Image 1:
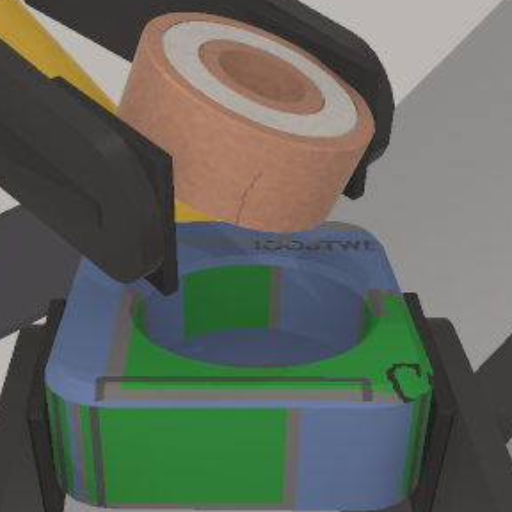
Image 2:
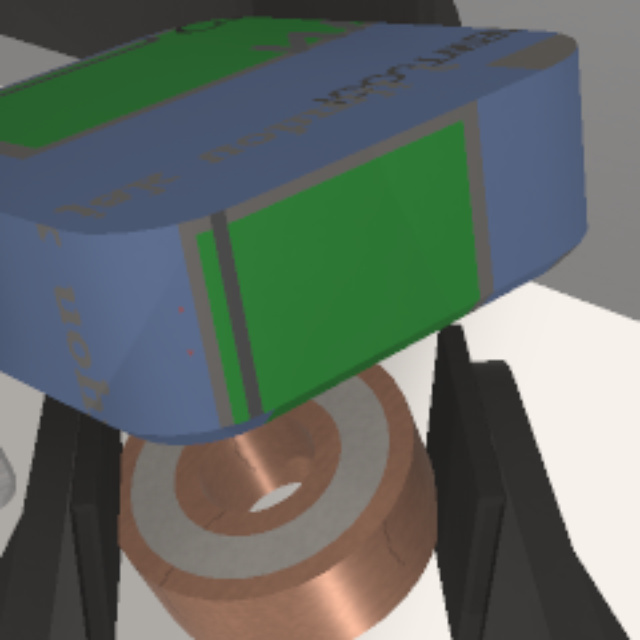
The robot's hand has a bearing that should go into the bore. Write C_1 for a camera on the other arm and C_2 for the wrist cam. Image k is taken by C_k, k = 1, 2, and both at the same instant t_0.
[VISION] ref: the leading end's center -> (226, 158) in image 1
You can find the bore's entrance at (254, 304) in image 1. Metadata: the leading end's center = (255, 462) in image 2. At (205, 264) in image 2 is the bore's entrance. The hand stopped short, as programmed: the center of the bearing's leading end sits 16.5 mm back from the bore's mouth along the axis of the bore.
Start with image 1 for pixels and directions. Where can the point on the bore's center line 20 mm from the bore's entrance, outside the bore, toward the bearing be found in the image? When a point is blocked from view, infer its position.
(258, 147)

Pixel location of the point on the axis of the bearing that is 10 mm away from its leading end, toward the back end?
(258, 85)

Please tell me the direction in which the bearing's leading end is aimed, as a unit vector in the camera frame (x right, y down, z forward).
[-0.34, 0.68, 0.66]

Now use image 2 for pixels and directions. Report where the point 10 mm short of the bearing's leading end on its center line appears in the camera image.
(289, 522)

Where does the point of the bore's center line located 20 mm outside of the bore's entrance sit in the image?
(244, 455)

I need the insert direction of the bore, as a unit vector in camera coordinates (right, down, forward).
[-0.20, -0.85, -0.49]

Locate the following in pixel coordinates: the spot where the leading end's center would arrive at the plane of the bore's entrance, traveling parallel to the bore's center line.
(222, 294)

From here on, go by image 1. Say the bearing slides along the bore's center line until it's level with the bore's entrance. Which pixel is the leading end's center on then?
(225, 280)

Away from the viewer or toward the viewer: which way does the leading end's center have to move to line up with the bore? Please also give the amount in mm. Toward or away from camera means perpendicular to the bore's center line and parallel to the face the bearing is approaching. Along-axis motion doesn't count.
7 mm toward

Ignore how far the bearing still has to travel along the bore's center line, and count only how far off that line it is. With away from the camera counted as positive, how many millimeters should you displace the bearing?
-7 mm

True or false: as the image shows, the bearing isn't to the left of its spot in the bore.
False

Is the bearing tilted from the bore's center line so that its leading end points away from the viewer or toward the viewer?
Away

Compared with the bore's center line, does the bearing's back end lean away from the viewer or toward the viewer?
Toward

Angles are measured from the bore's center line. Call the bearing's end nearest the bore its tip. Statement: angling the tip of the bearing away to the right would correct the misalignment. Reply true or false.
true

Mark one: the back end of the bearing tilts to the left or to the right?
right
